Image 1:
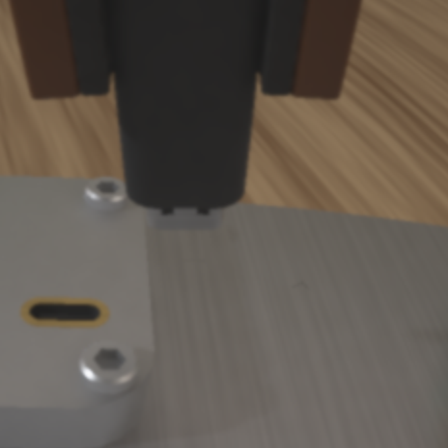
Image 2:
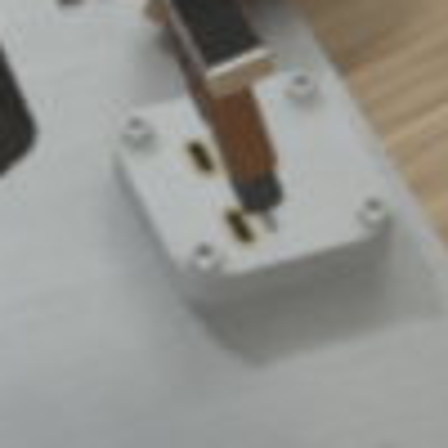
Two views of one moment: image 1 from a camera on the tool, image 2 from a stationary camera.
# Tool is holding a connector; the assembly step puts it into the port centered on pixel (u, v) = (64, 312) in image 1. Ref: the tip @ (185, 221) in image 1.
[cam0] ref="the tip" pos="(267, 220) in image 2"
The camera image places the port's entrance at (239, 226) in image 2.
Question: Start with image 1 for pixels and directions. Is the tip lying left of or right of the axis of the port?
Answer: right
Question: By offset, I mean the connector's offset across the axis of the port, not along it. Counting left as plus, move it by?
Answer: 13 mm
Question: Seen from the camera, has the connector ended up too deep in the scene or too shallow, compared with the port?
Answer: Too deep
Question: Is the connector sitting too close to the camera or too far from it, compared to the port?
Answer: Too far
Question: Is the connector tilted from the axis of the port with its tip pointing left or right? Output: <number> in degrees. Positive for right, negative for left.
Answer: 8
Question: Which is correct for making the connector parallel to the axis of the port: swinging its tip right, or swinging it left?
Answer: left
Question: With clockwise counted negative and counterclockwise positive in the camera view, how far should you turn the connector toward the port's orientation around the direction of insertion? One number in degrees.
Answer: +4°
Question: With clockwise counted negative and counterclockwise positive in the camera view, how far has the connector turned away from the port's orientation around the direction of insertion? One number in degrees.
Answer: -4°
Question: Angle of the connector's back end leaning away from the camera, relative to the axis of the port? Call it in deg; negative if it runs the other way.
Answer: -16
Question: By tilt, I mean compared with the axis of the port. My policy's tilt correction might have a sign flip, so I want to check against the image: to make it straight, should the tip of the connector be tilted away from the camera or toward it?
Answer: The tip should be tilted toward the camera.
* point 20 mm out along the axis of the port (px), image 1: (70, 174)
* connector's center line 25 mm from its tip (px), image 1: (185, 36)
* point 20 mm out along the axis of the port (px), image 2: (245, 154)
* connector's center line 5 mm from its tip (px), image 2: (261, 201)
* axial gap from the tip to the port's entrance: 15 mm
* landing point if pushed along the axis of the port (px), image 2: (263, 274)
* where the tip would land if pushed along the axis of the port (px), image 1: (167, 318)
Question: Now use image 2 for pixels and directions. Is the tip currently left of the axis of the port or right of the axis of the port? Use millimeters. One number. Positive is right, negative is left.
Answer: 5
